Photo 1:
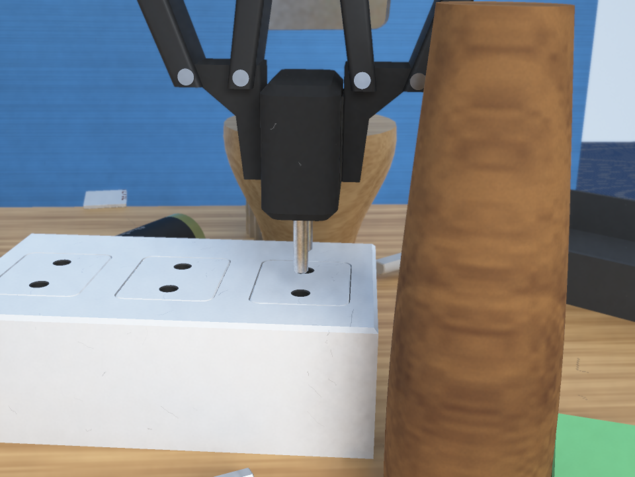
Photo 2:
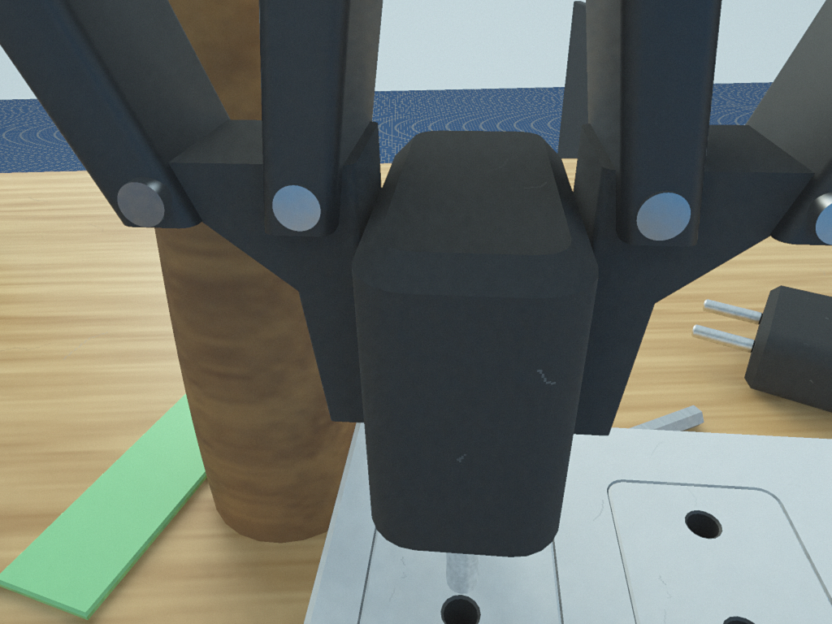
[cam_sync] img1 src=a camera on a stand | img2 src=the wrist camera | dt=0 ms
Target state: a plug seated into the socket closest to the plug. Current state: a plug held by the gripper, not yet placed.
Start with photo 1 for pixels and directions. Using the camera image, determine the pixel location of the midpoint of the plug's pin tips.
(303, 260)
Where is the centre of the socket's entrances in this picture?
(303, 281)
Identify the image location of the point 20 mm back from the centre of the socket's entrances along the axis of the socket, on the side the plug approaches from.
(303, 219)
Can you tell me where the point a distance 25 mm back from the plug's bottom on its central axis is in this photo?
(303, 181)
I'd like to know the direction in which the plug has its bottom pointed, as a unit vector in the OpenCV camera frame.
[-0.01, 0.95, 0.32]
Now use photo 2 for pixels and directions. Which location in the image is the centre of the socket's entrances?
(462, 556)
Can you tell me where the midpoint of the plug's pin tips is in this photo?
(463, 525)
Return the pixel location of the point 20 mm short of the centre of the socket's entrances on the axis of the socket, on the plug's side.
(466, 466)
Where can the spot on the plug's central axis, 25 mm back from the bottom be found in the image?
(468, 399)
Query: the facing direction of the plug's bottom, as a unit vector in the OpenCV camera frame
[0.01, 0.85, 0.52]
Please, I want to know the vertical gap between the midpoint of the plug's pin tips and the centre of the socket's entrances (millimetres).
6.9
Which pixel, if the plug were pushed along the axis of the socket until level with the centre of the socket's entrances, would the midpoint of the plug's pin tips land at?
(462, 554)
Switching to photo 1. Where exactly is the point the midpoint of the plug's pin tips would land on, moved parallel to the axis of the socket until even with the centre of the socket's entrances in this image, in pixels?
(303, 281)
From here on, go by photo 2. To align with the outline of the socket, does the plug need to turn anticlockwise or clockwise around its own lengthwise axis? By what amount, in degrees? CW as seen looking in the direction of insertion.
0°
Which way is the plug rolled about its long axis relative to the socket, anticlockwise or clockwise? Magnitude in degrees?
0°
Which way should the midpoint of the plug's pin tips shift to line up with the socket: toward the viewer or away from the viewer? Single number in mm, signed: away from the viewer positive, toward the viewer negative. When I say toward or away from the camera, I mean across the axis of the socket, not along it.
-0.3
